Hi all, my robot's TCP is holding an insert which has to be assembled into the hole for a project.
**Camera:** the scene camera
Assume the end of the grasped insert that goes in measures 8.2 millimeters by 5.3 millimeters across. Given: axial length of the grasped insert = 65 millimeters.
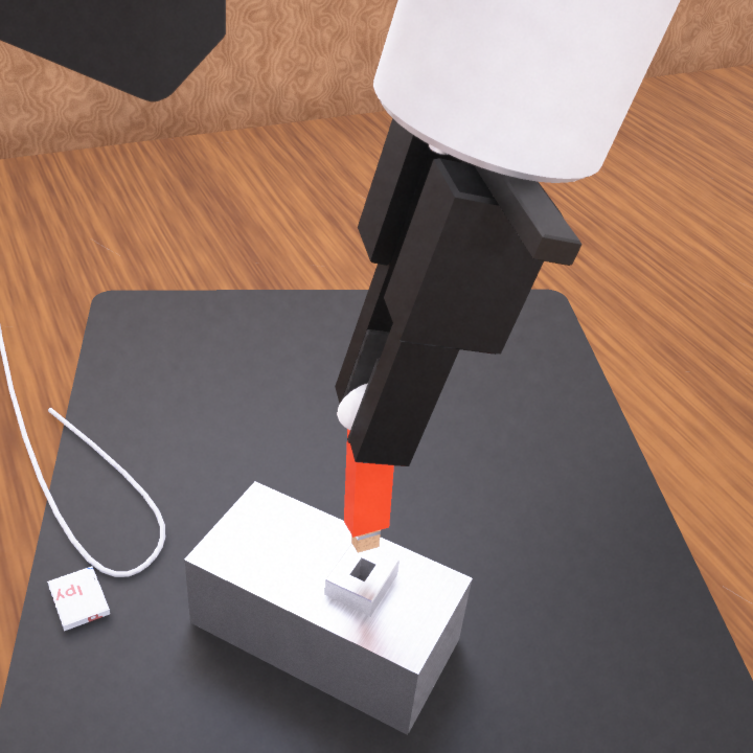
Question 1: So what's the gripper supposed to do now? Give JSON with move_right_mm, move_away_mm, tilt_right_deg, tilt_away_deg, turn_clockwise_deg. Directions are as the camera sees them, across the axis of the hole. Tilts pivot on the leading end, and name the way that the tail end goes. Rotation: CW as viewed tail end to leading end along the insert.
{"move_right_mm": 0.0, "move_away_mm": 0.0, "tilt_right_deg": 2, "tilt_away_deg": -5, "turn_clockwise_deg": -39}
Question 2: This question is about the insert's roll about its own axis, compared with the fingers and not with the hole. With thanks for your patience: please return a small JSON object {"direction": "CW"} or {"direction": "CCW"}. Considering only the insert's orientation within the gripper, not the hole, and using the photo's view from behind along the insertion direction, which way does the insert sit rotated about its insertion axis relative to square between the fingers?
{"direction": "CCW"}
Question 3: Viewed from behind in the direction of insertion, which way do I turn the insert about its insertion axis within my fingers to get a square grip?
Clockwise
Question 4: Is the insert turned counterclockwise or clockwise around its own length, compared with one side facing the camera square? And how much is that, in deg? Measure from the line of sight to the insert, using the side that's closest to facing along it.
26 degrees counterclockwise
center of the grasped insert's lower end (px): (365, 545)
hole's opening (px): (362, 569)
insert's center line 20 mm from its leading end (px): (367, 501)
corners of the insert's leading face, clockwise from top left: (351, 543), (372, 537), (378, 547), (357, 553)
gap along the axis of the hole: 12.7 mm
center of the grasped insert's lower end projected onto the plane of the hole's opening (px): (362, 569)
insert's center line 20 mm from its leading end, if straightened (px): (369, 504)
